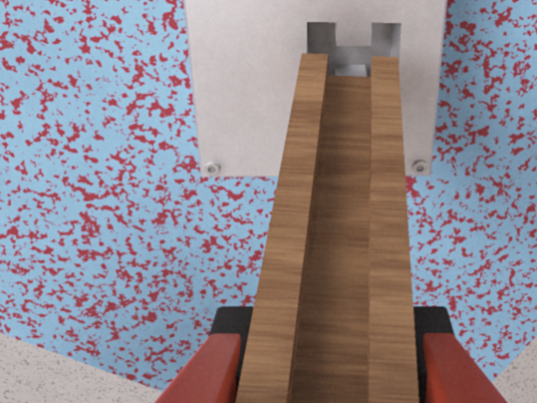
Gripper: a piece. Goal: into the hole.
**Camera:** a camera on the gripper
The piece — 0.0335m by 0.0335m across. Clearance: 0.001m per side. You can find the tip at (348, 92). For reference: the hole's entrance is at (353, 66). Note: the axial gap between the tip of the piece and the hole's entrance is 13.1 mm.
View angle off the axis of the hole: 21.2°

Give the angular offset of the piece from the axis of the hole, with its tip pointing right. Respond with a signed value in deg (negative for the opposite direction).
6.5

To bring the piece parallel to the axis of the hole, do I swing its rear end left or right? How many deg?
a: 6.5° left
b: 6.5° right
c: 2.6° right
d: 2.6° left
b

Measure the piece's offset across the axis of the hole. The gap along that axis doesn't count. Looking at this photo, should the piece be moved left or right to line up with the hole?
It should be moved right.

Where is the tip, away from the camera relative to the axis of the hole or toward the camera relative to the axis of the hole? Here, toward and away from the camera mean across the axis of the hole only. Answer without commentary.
Away

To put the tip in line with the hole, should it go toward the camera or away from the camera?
Toward

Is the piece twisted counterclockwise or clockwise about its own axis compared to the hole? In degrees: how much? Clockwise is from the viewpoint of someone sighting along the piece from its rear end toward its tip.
0.0°

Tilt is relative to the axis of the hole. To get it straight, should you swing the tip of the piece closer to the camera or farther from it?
farther

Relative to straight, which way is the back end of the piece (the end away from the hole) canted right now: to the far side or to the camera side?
Far side
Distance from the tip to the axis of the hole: 5.4 mm
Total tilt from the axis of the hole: 16.9°
